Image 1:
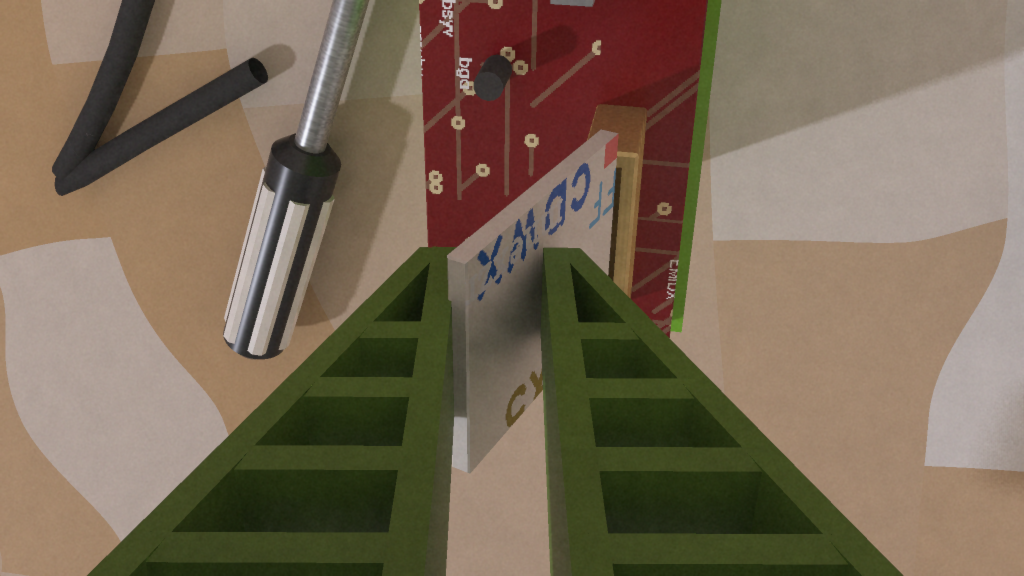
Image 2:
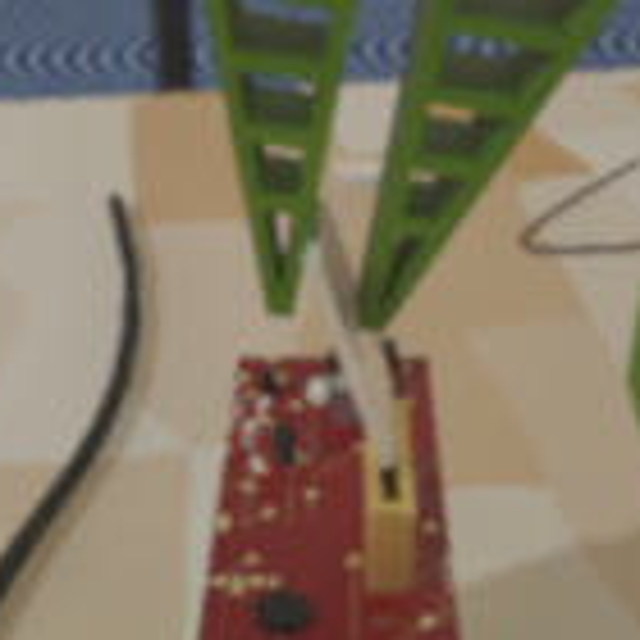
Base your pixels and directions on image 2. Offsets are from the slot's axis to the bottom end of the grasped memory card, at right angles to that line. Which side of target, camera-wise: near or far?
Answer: Far.
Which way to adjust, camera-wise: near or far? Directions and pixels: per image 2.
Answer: Near.
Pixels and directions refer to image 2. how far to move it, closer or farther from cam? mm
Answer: closer, 5 mm
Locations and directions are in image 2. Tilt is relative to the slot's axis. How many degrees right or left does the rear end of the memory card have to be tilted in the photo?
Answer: 18.7° right.
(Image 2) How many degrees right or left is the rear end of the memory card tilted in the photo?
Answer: 18.7° left.
